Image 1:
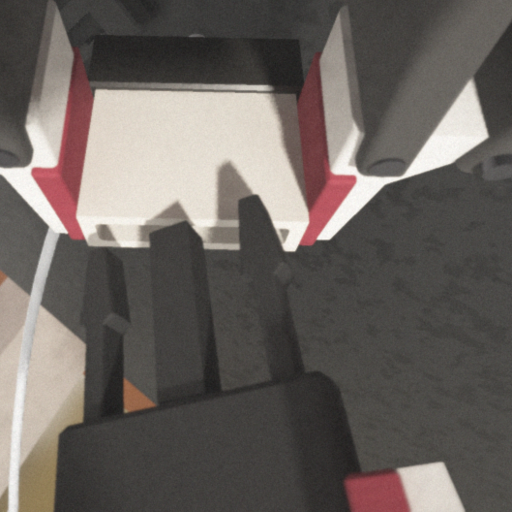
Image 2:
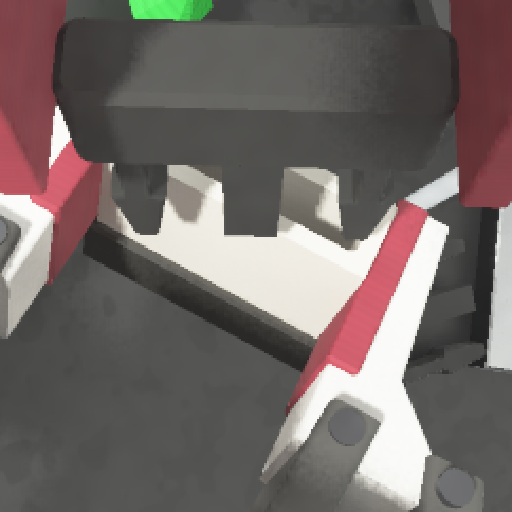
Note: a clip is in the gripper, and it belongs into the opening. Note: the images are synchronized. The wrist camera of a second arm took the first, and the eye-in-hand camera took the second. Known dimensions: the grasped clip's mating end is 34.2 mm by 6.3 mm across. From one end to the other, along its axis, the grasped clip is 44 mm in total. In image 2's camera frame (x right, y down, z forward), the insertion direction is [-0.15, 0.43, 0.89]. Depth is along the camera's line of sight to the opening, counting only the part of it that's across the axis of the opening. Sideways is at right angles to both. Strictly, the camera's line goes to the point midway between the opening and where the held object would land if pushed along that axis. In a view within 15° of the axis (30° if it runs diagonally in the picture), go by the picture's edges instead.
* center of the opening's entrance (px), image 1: (192, 234)
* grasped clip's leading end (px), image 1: (176, 233)
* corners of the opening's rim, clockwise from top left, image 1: (93, 223), (291, 228), (284, 245), (99, 240)
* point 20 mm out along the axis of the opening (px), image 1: (189, 344)
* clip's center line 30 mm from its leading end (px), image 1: (192, 424)
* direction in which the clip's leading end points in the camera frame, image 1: [-0.09, -0.81, 0.58]
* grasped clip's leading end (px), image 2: (251, 214)
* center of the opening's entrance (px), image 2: (252, 174)
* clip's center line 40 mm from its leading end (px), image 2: (255, 79)
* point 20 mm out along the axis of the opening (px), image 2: (280, 105)
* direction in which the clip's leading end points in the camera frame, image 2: [0.01, 0.38, 0.93]
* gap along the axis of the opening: 3.3 mm
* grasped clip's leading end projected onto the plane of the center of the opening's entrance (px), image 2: (247, 224)
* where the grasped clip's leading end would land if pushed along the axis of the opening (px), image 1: (176, 215)

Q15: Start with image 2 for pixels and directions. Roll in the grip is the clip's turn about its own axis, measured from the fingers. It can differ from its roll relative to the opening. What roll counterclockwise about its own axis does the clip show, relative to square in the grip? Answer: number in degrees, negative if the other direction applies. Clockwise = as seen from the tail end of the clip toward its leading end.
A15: 0.0

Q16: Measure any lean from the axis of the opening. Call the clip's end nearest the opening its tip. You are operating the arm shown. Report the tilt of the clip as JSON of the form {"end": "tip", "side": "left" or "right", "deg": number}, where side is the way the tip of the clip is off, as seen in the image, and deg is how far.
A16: {"end": "tip", "side": "right", "deg": 7.2}

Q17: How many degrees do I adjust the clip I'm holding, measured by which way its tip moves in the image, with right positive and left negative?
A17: -7.2°

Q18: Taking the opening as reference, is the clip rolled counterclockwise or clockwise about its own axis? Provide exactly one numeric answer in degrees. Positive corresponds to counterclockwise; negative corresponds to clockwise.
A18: 25.3

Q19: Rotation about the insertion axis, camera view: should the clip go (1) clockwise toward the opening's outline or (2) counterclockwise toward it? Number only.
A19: 1

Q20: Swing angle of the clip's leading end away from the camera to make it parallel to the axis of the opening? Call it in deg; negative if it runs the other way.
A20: -6.8

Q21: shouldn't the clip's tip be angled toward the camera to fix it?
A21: yes

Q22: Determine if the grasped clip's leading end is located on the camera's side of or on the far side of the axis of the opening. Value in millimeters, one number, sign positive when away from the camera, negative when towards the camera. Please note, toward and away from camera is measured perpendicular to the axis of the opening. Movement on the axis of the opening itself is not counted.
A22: -7.3

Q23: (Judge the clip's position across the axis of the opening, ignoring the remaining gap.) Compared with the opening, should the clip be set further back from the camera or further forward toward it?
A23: Further back

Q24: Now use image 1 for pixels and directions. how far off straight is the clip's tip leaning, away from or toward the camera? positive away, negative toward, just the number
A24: +7.6°
